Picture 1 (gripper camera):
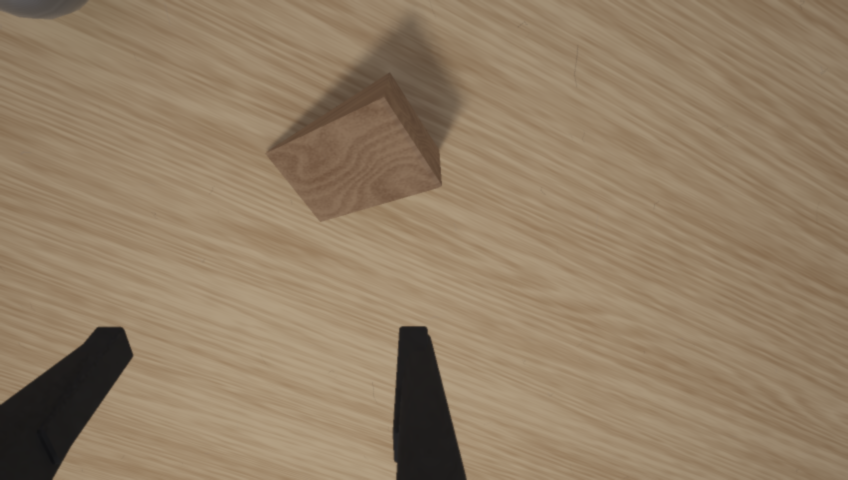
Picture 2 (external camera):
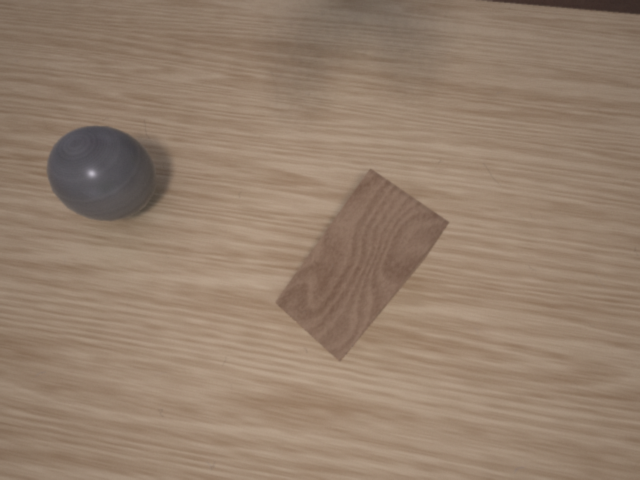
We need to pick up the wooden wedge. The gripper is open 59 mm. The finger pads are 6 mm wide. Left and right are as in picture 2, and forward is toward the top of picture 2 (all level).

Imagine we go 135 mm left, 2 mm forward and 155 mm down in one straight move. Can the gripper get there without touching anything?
Yes
